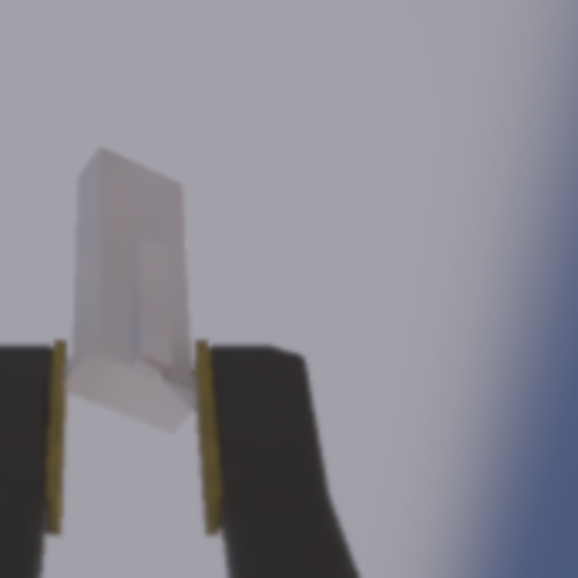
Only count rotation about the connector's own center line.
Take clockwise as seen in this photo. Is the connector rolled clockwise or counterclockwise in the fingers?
clockwise
